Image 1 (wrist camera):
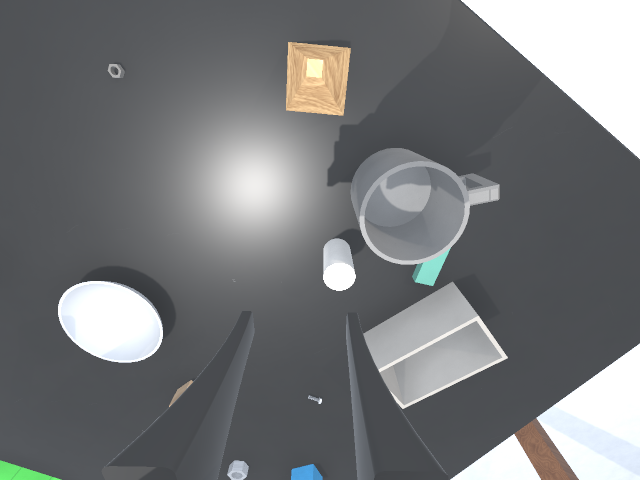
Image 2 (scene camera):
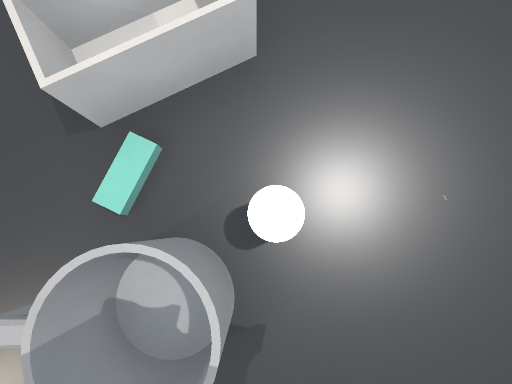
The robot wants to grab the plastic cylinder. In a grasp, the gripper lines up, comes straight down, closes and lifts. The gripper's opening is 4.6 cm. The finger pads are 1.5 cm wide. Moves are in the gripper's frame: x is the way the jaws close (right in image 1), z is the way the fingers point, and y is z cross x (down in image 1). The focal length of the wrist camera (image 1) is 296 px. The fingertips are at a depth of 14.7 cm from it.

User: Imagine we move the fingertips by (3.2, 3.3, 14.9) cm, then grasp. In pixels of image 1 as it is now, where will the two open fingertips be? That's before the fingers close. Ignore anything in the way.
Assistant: (319, 251) and (365, 251)

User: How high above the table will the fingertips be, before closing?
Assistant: 1.1 cm

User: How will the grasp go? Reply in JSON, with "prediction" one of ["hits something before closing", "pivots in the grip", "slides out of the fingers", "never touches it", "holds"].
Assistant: {"prediction": "holds"}

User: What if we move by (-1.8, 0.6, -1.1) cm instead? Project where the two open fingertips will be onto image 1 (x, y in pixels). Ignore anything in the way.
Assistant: (210, 347) and (308, 349)

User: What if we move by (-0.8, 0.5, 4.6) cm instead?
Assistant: (257, 281) and (329, 282)

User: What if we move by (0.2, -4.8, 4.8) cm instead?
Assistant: (268, 201) and (347, 202)

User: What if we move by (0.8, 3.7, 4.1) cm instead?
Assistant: (282, 325) and (350, 326)
